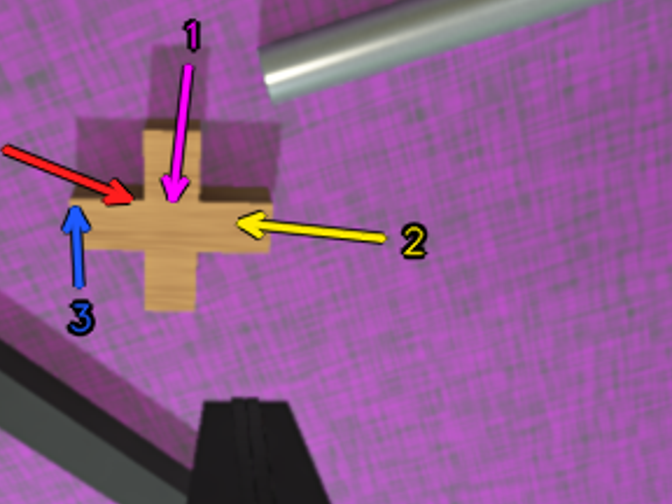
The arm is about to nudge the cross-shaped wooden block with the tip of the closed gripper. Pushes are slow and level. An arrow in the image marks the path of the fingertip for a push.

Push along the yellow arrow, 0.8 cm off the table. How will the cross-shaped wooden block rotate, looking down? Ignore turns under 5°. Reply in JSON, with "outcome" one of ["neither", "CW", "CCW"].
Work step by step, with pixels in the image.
The push goes from (382, 238) to (241, 223).
In the image, it goes mostly left.
The center of mass is at (171, 217).
The push's line passes through the center of mass.
Pushing left, through the center of mass, slides it with almost no turn.
Answer: {"outcome": "neither"}
